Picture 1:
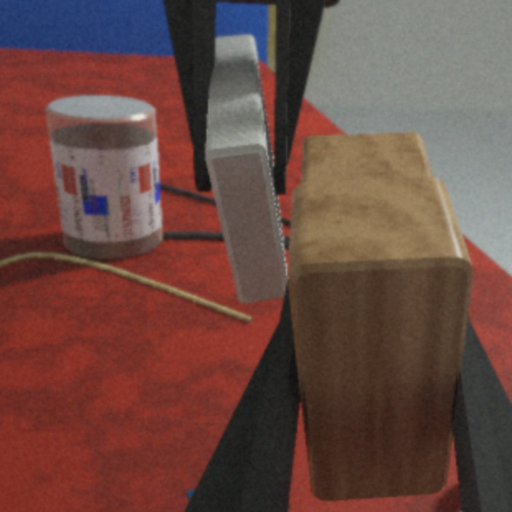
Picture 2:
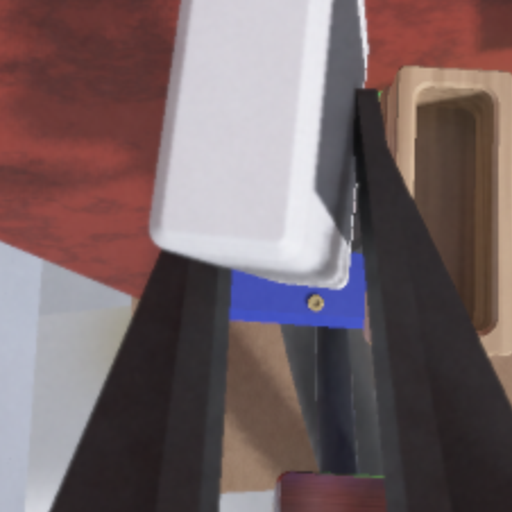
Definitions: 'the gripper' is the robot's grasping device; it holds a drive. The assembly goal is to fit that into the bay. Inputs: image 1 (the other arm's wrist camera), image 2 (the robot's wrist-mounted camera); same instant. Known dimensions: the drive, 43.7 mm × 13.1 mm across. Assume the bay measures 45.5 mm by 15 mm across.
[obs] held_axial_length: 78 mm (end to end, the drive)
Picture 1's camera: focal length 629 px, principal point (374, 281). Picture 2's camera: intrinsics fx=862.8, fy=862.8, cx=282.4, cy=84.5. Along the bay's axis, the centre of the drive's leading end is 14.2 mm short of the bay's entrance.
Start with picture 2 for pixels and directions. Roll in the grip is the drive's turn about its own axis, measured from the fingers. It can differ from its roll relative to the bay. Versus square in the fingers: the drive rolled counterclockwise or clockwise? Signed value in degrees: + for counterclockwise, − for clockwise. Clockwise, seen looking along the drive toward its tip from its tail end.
-7
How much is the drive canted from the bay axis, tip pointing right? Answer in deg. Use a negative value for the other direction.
+6
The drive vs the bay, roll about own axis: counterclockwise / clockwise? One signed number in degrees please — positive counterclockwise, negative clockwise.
-2
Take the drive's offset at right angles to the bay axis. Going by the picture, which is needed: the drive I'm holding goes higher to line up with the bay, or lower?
lower
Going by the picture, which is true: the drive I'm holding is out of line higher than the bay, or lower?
higher
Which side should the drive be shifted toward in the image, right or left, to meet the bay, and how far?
Right, 25 mm
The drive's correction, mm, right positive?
25 mm
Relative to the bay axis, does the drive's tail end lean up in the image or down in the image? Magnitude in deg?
0°
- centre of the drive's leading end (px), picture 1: (251, 234)
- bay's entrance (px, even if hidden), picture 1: (363, 248)
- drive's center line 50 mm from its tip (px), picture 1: (246, 140)
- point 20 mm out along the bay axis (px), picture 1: (358, 199)
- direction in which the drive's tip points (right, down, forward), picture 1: [0.18, 0.61, -0.77]
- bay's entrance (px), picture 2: (453, 203)
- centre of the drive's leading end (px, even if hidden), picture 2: (321, 158)
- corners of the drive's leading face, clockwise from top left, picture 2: (303, 44), (360, 48), (340, 280), (279, 274)
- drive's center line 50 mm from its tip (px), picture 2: (287, 84)
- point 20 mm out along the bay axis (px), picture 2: (475, 189)
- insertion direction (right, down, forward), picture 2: [0.02, 0.25, 0.97]
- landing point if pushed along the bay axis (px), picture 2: (319, 170)
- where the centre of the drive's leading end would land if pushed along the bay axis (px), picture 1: (246, 270)
